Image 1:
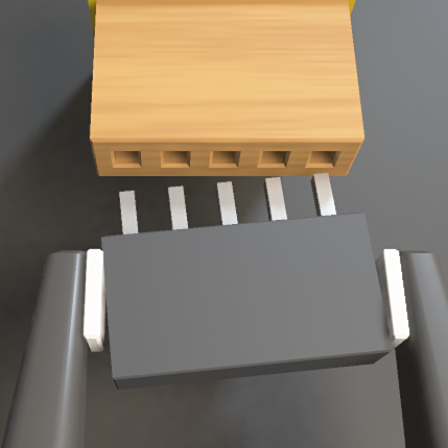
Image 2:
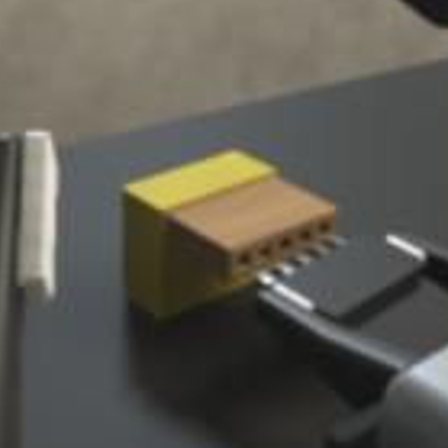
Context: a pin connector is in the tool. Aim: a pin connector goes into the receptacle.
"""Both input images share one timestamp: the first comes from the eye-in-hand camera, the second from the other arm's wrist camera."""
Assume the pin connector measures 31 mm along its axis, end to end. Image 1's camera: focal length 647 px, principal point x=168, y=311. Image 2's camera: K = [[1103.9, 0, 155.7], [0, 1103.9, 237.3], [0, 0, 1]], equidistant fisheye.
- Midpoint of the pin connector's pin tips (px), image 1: x=223, y=185
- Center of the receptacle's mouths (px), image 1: x=224, y=159
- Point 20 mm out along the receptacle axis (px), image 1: x=228, y=272
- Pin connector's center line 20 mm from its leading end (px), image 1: x=240, y=300
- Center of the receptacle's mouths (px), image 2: x=285, y=245
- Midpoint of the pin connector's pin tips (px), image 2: x=292, y=257
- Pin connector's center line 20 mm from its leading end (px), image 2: x=347, y=285
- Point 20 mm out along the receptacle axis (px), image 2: x=335, y=272
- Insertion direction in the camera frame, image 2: [-0.61, -0.37, 0.70]
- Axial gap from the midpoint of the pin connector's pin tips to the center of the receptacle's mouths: 3.3 mm
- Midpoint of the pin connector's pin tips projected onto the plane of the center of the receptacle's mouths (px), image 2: x=284, y=253
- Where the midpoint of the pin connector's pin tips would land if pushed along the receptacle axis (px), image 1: x=223, y=168

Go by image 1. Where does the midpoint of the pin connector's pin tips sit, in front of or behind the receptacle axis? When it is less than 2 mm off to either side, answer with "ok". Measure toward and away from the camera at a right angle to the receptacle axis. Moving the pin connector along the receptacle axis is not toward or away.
Behind

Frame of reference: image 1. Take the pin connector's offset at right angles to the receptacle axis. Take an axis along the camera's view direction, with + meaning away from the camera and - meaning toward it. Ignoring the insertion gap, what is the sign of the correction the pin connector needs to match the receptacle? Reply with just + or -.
-

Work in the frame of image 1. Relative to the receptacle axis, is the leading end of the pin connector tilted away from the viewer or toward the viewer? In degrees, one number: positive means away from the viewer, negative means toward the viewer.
-3

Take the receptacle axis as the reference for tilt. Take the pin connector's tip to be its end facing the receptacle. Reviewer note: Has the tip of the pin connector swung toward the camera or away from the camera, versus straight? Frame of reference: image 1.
The tip has swung 3° toward the camera.

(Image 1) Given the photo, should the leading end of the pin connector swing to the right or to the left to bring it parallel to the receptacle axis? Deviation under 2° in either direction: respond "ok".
Right

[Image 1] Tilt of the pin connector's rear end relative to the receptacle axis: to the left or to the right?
Right

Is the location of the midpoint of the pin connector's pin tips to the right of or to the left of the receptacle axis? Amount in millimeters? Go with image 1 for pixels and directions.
0.3 mm left
